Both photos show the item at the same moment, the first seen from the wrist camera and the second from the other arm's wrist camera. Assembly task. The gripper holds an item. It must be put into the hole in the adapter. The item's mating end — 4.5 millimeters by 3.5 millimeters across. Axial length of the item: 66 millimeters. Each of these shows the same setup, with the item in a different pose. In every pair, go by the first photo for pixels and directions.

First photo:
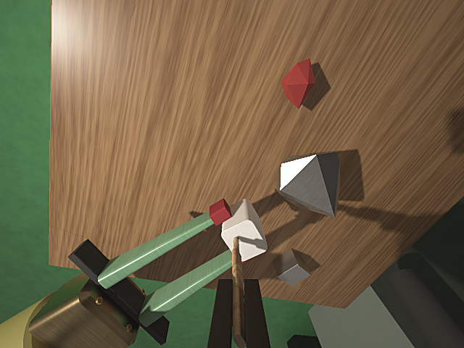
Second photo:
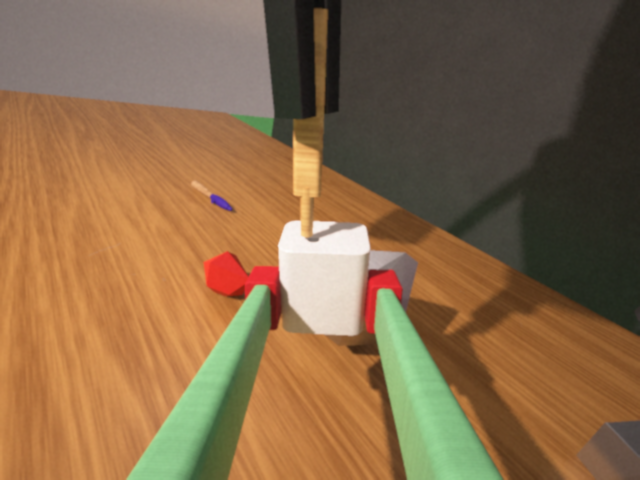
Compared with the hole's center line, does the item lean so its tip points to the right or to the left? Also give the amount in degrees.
0 degrees

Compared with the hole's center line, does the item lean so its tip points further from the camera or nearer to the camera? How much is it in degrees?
nearer, 1 degree

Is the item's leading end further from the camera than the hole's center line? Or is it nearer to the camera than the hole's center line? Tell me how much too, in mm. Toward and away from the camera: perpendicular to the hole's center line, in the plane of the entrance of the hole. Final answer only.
nearer, 2 mm

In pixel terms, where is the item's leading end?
(236, 239)

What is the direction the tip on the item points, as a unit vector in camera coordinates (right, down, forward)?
[-0.02, -0.34, 0.94]

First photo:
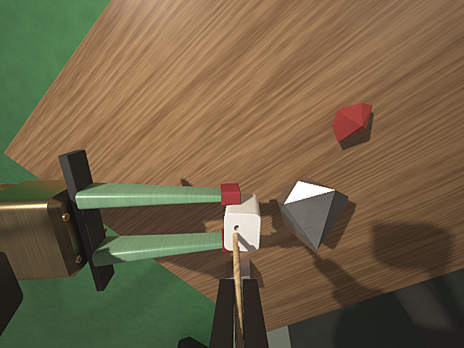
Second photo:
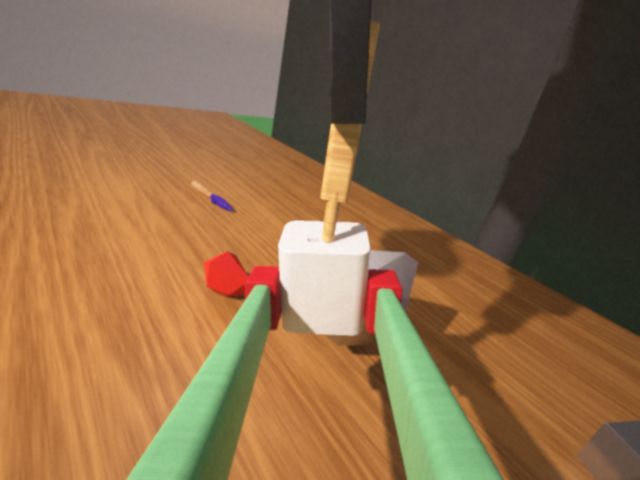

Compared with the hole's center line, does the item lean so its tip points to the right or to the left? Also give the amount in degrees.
left, 4 degrees

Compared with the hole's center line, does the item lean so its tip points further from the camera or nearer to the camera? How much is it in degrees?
nearer, 7 degrees

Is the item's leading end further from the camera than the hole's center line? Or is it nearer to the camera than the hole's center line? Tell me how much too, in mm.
further, 5 mm

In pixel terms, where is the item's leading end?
(235, 234)

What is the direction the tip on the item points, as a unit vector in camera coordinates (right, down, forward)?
[-0.03, -0.43, 0.90]

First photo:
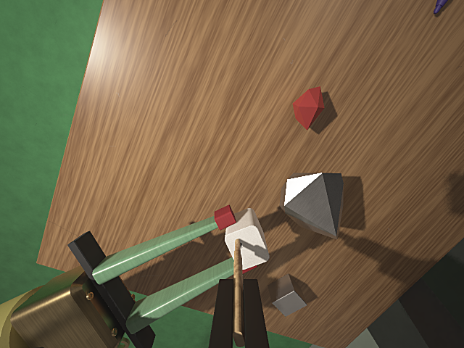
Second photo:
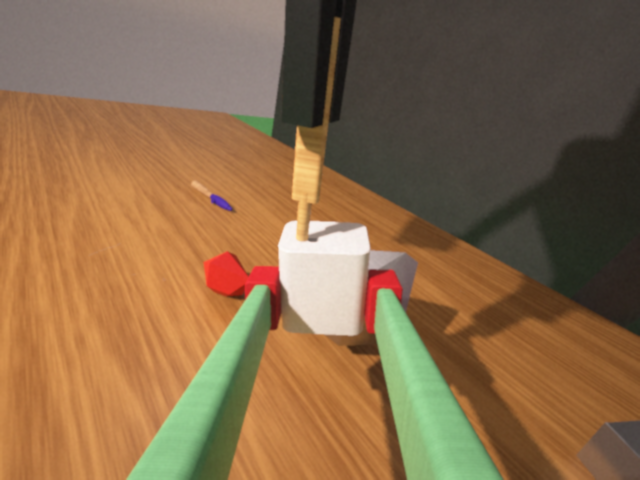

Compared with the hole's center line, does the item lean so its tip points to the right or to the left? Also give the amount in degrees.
0 degrees

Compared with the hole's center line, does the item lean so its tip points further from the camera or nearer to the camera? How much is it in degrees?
nearer, 6 degrees

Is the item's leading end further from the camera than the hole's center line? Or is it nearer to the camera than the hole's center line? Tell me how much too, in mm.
nearer, 4 mm

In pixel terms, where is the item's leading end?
(238, 241)

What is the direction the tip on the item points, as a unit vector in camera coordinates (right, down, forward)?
[0.00, -0.29, 0.96]

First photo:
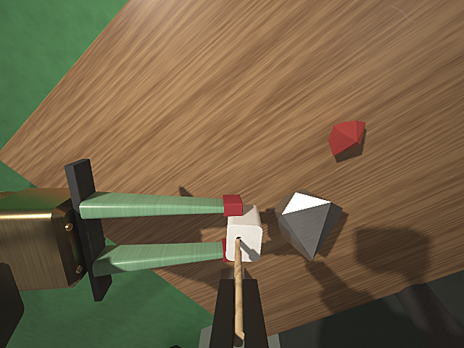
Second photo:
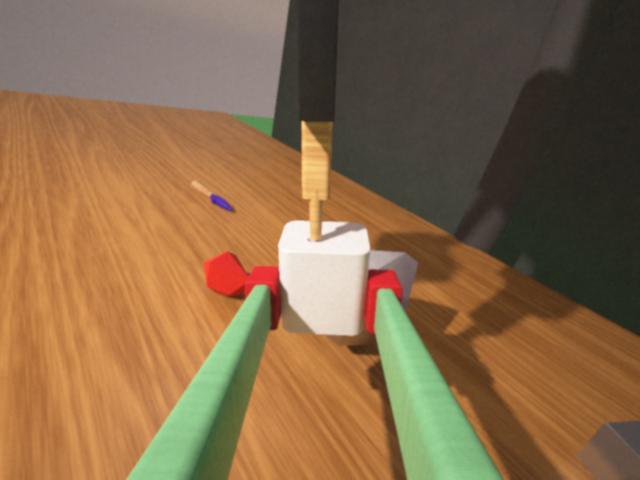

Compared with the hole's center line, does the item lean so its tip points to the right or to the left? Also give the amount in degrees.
0 degrees

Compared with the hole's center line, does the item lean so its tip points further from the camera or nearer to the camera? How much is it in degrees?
0 degrees

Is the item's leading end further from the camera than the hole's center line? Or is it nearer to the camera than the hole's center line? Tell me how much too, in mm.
further, 1 mm

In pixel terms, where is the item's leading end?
(237, 241)

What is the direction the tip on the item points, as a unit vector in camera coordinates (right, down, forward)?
[0.00, -0.29, 0.96]
